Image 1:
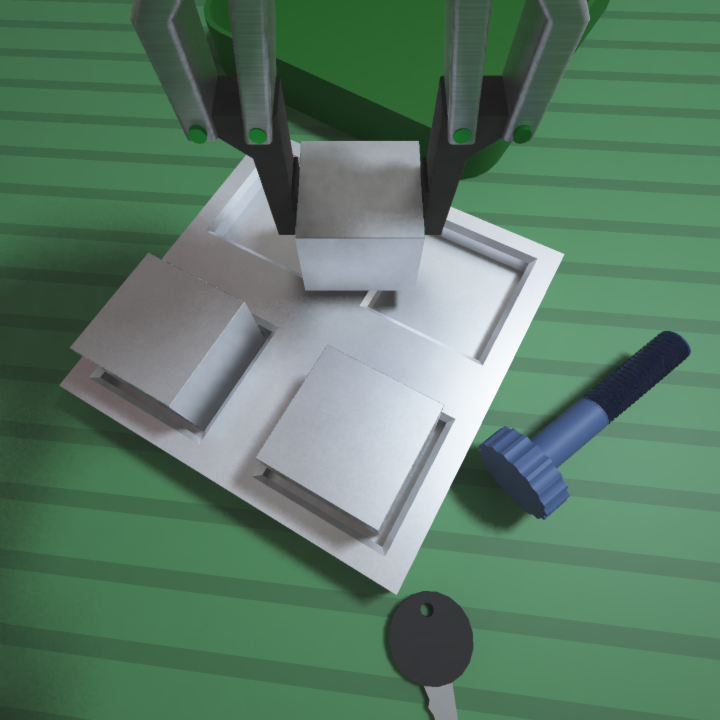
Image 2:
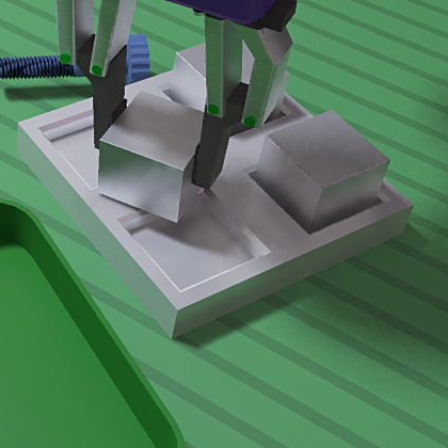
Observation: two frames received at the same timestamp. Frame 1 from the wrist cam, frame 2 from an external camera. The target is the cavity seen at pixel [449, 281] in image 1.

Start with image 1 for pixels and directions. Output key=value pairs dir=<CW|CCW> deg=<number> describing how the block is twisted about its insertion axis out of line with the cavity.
dir=CCW deg=30
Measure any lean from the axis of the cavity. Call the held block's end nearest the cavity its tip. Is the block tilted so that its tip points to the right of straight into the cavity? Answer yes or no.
no
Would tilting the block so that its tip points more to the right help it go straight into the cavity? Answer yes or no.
yes
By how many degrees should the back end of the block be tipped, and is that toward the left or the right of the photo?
2°, toward the left.
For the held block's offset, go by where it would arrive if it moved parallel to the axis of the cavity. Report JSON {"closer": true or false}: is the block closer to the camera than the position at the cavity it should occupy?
{"closer": false}
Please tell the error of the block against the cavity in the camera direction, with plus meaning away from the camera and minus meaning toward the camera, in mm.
+11.4 mm
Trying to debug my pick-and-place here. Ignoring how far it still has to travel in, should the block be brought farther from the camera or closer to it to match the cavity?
Closer
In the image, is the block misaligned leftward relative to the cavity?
Yes
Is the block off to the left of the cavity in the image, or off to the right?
It's off to the left.
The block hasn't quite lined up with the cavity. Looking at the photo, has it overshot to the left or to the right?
It has overshot to the left.
